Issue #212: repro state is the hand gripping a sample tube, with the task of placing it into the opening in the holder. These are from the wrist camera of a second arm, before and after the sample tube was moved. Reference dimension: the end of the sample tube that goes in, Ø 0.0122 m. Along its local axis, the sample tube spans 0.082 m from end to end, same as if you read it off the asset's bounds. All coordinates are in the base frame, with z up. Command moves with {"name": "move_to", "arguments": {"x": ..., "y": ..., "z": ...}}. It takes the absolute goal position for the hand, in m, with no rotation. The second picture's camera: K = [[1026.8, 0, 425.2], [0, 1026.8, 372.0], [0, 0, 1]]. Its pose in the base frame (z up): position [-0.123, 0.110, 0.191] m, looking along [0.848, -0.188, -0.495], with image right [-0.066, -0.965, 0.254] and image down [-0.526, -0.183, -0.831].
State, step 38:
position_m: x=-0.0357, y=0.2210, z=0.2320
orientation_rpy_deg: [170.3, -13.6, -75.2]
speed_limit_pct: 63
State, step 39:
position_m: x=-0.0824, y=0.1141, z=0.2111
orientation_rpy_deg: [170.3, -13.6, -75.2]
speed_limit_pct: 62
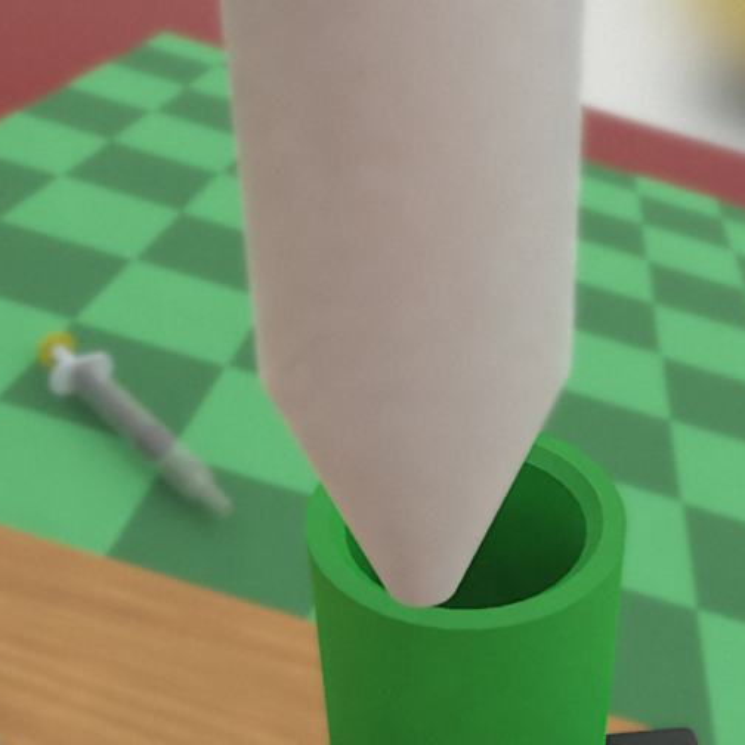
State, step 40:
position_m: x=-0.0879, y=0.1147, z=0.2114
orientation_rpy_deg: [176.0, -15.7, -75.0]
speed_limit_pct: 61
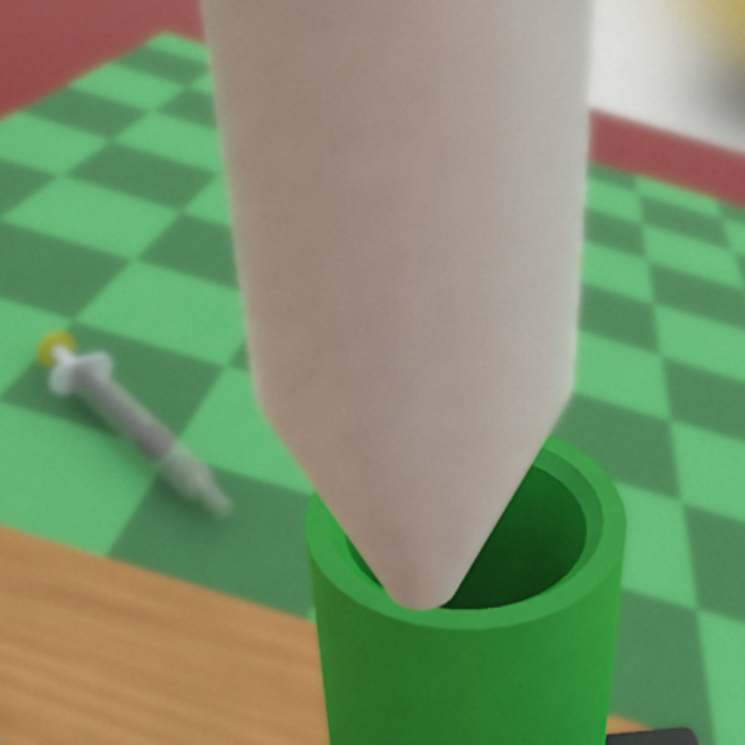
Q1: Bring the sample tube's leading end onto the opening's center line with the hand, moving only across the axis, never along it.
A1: {"name": "move_to", "arguments": {"x": -0.0796, "y": 0.1121, "z": 0.2122}}
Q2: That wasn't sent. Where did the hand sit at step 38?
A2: x=-0.0357, y=0.2210, z=0.2320
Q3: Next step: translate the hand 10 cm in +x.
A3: {"name": "move_to", "arguments": {"x": 0.0121, "y": 0.1147, "z": 0.2114}}
